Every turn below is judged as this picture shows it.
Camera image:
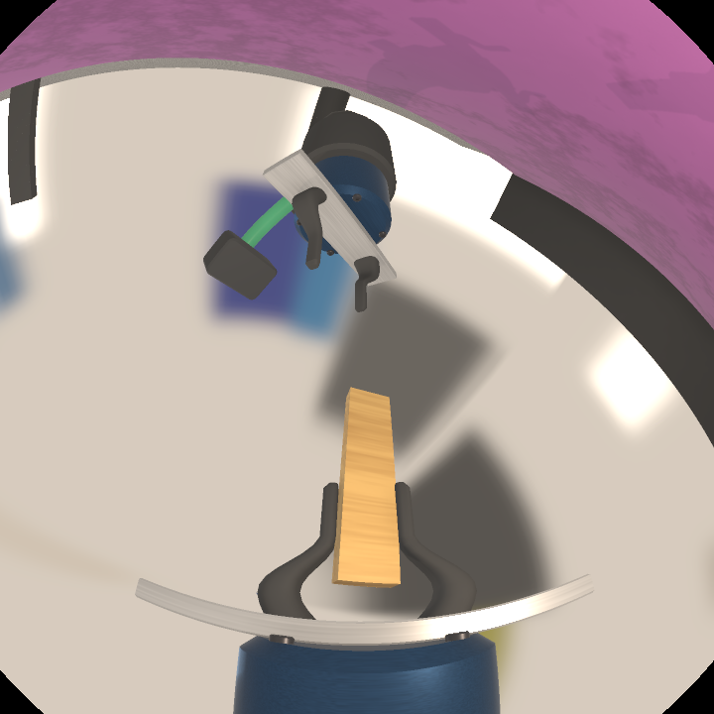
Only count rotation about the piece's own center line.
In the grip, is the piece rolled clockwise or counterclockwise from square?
clockwise
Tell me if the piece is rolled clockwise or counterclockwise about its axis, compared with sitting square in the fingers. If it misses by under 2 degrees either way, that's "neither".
clockwise
